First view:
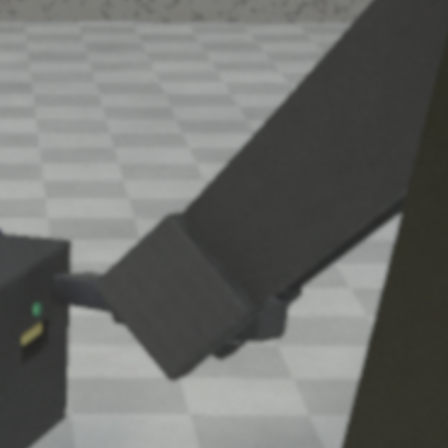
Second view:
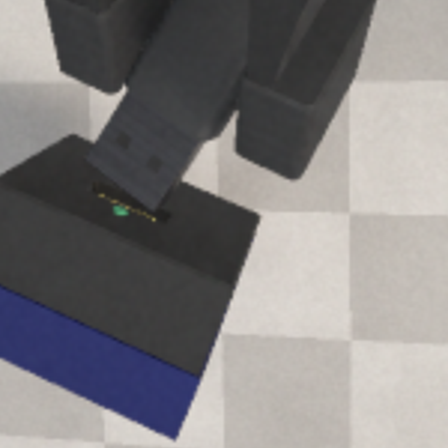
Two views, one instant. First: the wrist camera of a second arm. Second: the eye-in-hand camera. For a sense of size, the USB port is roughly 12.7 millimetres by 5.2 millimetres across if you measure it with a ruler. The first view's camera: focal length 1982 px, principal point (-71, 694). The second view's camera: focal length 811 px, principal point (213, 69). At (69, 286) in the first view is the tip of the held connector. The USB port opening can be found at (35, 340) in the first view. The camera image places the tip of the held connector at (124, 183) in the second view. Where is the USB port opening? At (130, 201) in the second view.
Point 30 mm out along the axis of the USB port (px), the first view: (205, 362)
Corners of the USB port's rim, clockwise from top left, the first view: (21, 335), (49, 316), (48, 345), (21, 366)
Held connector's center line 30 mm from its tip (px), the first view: (230, 315)
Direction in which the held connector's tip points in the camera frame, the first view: [-0.82, -0.26, 0.52]
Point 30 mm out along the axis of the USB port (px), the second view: (201, 14)
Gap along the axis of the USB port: 5.9 mm
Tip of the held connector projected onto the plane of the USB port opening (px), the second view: (109, 221)
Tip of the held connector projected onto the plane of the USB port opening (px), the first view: (36, 282)
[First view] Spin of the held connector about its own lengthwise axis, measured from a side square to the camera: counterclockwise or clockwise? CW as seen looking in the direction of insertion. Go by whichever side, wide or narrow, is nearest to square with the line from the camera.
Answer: Counterclockwise
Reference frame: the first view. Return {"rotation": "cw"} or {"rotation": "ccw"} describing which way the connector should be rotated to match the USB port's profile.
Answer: {"rotation": "ccw"}
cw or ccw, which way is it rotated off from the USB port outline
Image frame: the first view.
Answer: cw
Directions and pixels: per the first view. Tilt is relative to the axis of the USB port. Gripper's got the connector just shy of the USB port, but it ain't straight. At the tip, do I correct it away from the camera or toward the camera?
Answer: Toward
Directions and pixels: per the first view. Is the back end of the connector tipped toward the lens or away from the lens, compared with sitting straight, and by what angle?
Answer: Toward the lens, 11°
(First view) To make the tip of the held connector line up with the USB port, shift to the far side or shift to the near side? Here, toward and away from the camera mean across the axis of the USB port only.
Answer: Far side
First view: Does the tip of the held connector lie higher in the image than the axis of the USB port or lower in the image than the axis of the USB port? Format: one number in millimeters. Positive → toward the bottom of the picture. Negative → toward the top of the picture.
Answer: -9.6
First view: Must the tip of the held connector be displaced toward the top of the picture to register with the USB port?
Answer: No
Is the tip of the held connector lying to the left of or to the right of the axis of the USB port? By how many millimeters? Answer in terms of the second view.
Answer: Left, 1.7 mm
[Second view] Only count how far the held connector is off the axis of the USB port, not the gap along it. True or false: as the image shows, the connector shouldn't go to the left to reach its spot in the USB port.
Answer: True
